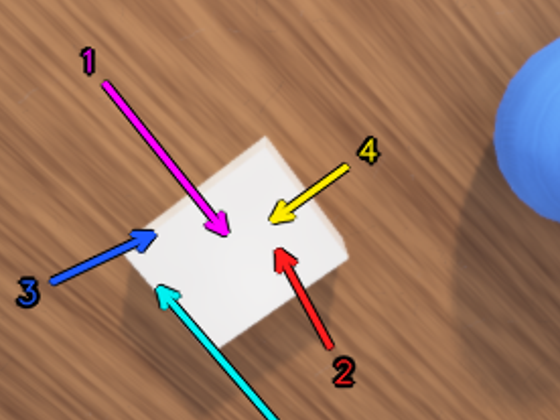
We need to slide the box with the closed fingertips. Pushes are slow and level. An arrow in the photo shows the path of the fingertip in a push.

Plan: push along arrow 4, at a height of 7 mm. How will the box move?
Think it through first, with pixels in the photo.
The push goes from [345, 167] to [273, 219].
In the photo, it goes mostly left.
The center of mass is at [237, 245]. Projected to the push's height, it's at [238, 241].
The push's line passes through the center of mass.
Pushing left, through the center of mass, slides it with almost no turn.
Answer: It slides along with almost no turn.
